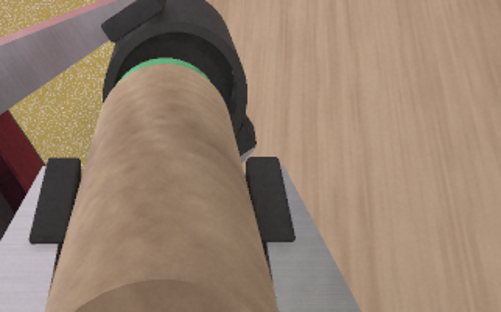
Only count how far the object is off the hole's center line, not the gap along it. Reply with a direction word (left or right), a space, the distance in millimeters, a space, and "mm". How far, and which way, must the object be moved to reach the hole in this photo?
right 2.6 mm
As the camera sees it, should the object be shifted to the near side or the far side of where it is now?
the near side
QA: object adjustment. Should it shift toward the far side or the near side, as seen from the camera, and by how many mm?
Near side, 2.4 mm
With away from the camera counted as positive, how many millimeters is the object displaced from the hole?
2.4 mm
